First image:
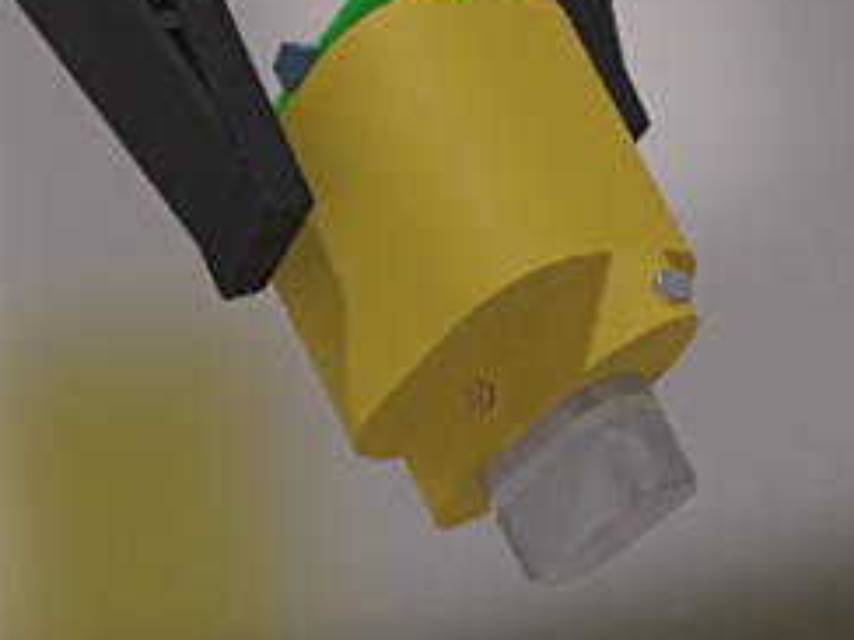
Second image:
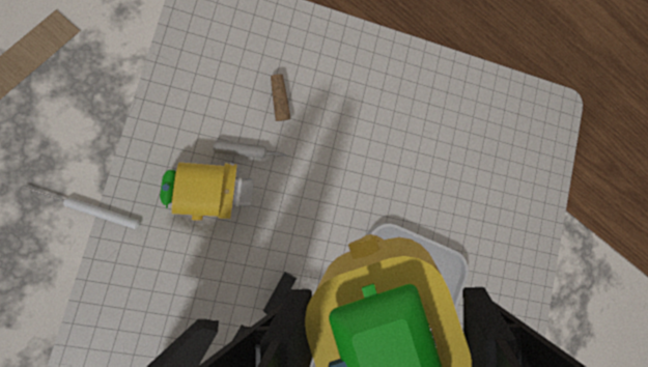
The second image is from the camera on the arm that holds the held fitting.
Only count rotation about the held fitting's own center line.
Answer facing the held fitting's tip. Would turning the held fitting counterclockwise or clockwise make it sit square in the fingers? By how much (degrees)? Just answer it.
Counterclockwise, 17.0°
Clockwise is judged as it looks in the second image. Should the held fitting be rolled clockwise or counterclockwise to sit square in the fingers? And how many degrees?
Clockwise, 17.0°
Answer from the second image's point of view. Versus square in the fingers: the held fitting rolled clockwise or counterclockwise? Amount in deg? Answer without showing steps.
Counterclockwise, 17.0°
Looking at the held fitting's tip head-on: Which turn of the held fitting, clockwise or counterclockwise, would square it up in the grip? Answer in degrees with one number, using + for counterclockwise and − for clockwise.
+17.0
